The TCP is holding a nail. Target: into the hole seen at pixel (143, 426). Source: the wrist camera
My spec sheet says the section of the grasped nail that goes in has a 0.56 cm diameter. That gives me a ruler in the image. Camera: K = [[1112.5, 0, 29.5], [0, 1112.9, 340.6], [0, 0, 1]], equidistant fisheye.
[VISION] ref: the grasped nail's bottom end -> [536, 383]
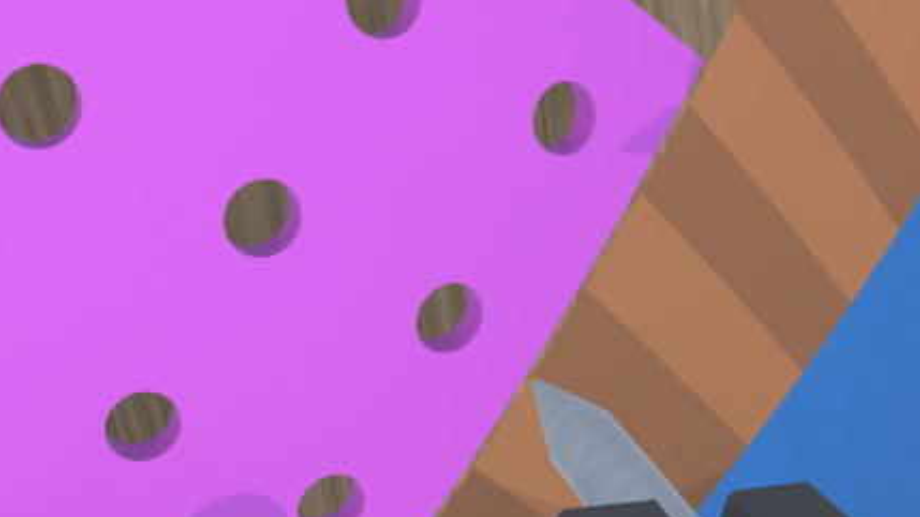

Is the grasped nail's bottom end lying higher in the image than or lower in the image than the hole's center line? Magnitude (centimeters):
1.98 cm higher

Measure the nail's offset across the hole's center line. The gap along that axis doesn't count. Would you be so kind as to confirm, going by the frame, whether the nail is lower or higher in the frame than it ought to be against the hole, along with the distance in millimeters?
Higher, 19.8 mm
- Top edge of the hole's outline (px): [144, 391]
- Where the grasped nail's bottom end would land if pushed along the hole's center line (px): [374, 247]
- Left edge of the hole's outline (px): [104, 428]
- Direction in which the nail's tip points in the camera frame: [-0.04, -0.46, 0.89]
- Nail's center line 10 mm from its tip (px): [592, 451]

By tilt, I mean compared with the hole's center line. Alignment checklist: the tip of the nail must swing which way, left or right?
left

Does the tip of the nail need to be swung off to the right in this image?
No.
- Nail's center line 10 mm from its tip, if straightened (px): [601, 440]

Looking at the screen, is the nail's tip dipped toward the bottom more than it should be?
No

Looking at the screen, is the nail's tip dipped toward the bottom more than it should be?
No
